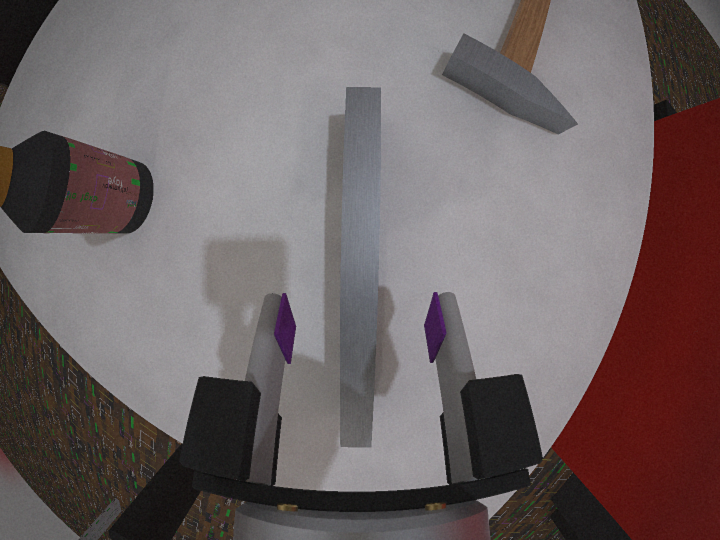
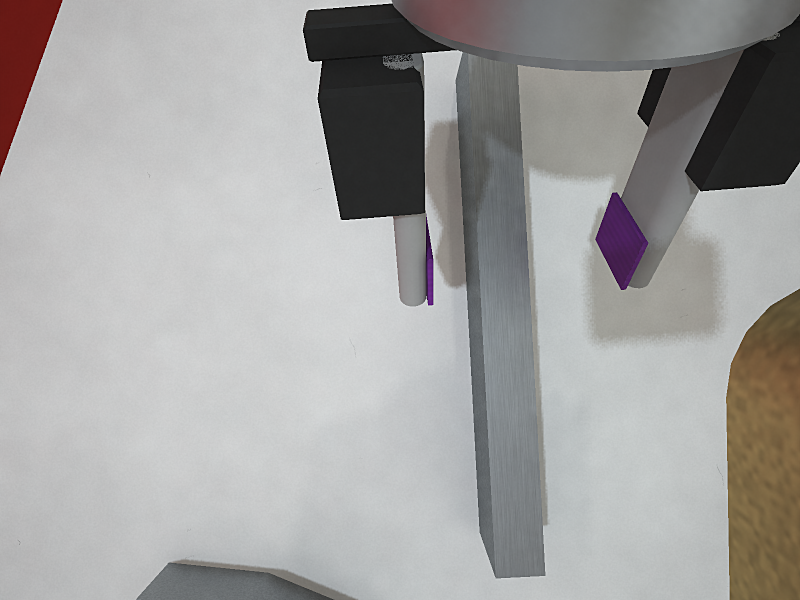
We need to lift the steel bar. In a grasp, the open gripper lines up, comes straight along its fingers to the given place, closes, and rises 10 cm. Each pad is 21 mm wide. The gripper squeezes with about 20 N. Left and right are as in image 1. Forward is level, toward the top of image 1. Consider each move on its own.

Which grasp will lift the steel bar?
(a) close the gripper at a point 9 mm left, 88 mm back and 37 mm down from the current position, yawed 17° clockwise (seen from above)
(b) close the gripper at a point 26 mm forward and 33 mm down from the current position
(b)
